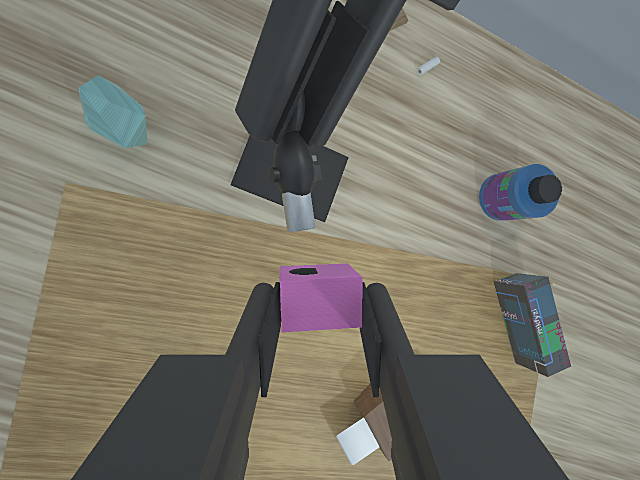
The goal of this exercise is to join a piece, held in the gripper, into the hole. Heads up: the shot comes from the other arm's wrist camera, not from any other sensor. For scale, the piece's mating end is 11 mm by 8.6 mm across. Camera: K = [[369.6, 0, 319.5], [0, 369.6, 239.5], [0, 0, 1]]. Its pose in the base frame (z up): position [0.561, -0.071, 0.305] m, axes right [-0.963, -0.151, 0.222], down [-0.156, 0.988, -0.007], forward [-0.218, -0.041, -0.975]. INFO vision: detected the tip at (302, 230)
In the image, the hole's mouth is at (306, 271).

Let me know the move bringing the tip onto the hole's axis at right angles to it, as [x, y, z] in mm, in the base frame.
[-1.9, -1.3, -6.8]
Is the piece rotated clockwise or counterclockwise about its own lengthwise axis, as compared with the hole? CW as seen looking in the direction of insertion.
Counterclockwise
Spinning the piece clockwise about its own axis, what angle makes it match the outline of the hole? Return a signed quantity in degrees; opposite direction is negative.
17
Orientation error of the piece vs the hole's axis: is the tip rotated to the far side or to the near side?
Near side
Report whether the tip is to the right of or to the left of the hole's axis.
Left
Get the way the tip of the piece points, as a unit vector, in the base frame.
[-0.30, 0.95, -0.04]
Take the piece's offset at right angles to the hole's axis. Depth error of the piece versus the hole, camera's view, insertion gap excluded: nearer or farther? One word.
nearer
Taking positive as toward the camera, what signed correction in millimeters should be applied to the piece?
-7.1 mm
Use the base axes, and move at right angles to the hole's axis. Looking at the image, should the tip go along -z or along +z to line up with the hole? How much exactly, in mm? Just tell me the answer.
6.8 mm -z
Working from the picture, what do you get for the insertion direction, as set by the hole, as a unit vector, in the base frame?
[-0.20, 0.97, -0.12]
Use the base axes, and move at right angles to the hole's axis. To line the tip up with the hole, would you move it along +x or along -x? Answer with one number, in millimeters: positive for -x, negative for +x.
1.9
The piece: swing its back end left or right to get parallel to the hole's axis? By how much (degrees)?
7 degrees right
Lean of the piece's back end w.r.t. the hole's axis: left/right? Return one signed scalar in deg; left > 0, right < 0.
7
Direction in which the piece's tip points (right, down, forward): [0.14, 0.99, 0.06]
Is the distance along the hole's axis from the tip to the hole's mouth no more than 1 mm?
No
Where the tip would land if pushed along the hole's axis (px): (303, 275)
